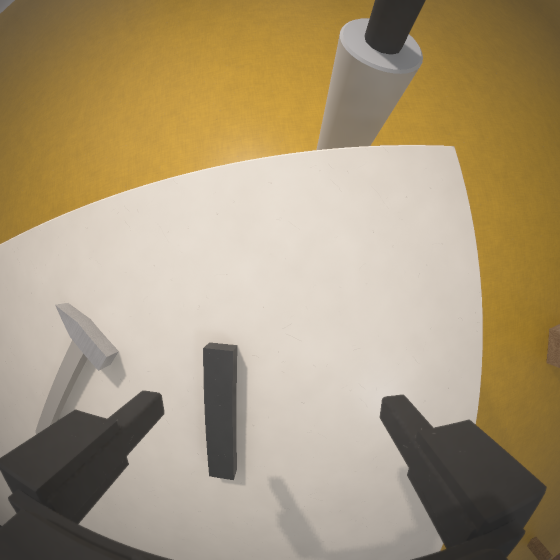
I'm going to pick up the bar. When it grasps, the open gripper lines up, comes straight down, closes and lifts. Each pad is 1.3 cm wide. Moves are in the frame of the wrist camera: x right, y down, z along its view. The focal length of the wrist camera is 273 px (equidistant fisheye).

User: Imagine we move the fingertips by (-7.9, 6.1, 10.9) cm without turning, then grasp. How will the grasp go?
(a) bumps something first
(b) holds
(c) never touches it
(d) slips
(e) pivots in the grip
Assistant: b

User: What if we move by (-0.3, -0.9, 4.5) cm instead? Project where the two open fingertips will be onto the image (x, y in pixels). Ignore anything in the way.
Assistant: (186, 359) and (350, 361)

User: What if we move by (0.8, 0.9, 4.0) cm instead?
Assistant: (202, 389) and (368, 389)
